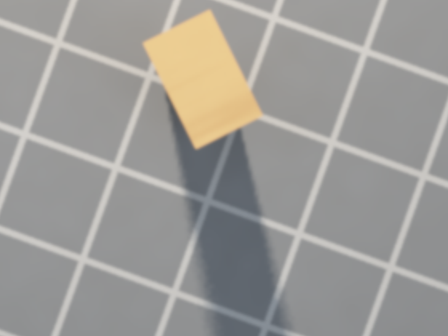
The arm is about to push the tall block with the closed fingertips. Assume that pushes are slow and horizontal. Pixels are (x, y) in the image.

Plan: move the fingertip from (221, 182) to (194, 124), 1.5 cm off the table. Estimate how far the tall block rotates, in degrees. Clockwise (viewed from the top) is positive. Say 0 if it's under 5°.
16
